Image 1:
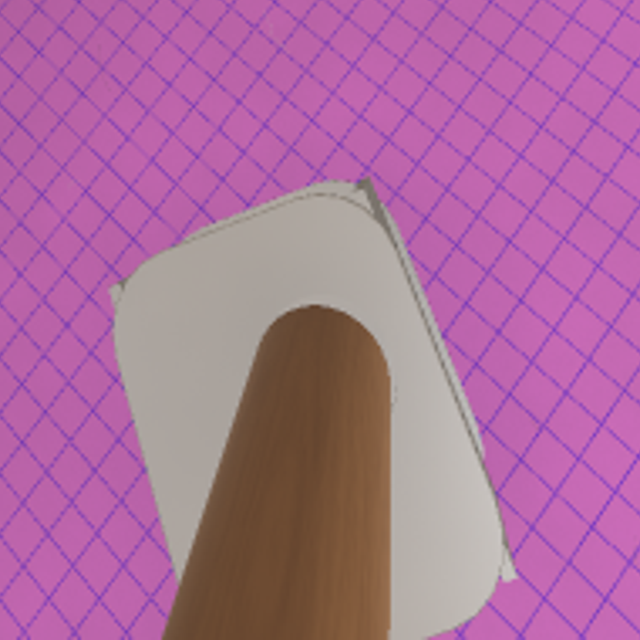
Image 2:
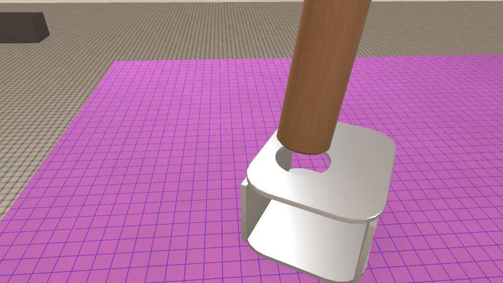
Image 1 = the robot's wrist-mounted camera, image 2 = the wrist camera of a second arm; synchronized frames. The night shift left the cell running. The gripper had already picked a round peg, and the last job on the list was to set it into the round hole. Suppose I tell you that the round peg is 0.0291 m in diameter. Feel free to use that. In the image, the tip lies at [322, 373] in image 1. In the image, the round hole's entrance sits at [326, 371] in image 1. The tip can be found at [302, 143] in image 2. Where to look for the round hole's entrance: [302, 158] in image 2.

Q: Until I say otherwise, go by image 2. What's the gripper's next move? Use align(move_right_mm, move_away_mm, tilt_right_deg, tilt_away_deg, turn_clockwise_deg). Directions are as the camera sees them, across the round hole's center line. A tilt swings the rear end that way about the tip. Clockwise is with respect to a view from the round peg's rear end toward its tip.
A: align(1.2, 2.0, -6, -9, 0)
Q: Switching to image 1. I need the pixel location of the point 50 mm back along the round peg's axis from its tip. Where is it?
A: [296, 529]
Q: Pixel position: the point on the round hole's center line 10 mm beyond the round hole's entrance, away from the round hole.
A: [323, 384]
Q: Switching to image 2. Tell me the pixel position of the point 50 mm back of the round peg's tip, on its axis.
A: [324, 50]
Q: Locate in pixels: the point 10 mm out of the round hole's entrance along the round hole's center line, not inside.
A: [304, 143]
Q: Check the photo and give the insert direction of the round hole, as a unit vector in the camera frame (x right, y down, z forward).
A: [-0.01, 0.83, 0.55]
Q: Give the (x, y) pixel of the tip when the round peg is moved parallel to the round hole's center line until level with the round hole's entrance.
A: [300, 159]
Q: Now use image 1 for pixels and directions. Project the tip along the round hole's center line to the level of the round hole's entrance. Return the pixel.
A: [326, 360]
